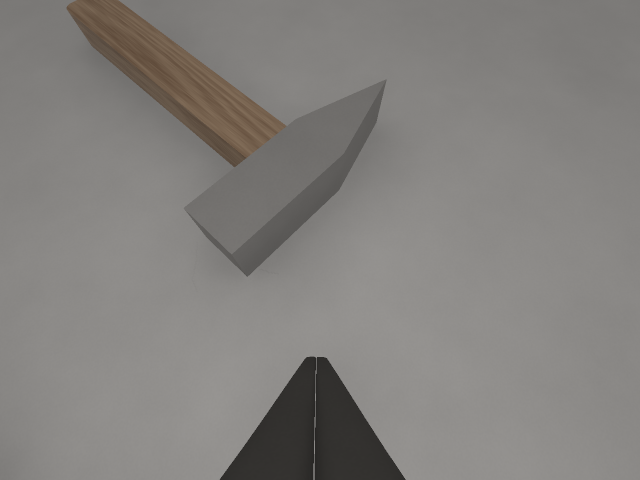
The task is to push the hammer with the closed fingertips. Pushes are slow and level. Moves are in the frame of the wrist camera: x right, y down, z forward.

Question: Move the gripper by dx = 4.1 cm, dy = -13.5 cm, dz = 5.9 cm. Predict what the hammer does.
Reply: It slides along with almost no turn.
